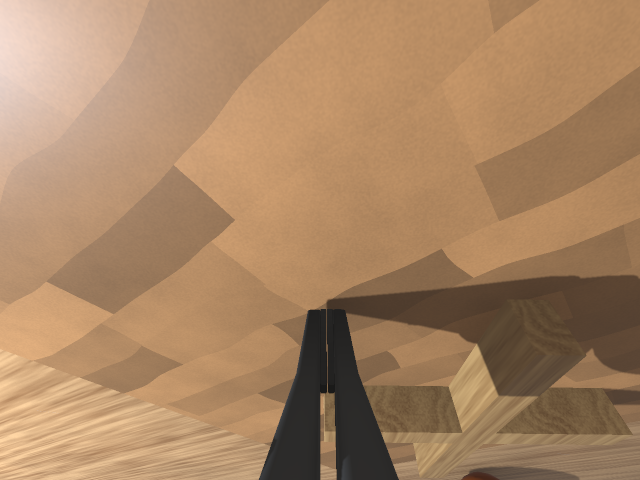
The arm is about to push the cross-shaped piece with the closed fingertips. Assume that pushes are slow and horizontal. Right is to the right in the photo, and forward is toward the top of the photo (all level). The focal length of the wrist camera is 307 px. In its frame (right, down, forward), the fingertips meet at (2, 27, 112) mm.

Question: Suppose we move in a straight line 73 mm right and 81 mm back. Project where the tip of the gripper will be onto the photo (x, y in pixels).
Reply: (459, 403)

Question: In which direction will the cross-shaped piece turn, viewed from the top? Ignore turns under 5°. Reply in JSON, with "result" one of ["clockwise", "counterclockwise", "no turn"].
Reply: {"result": "no turn"}
